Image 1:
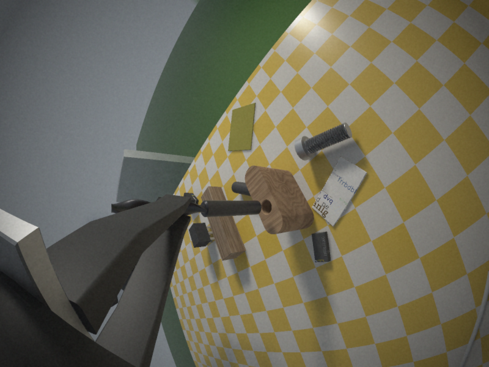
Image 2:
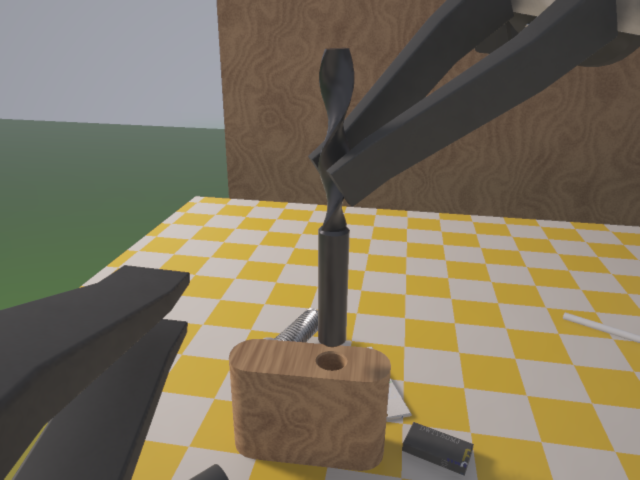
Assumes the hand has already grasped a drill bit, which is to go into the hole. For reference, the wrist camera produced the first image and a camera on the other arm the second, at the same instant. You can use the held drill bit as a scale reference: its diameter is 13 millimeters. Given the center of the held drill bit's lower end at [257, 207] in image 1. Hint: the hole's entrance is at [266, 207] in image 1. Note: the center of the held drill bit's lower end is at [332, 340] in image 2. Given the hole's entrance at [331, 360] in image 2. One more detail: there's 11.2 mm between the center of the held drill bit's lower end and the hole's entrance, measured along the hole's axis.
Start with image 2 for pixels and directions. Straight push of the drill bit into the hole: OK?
Yes. It's lined up and straight, so push it straight in.

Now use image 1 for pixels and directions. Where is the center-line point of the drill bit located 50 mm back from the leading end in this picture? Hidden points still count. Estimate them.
[209, 208]

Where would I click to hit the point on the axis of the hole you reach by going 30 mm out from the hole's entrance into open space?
[241, 207]

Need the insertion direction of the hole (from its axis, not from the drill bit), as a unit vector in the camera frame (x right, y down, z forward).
[0.77, 0.05, 0.63]

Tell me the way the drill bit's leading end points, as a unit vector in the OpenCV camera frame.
[0.78, 0.05, 0.62]

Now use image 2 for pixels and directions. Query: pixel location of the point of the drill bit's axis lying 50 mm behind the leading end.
[333, 240]

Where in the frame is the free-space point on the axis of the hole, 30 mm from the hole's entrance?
[332, 304]

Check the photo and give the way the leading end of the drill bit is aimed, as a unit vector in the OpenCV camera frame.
[-0.01, 0.91, 0.41]

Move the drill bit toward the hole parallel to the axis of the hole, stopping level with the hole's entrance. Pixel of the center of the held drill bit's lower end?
[331, 360]

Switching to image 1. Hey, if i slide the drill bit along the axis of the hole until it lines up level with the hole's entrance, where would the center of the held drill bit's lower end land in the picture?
[266, 207]

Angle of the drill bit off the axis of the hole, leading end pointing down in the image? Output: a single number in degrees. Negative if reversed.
0
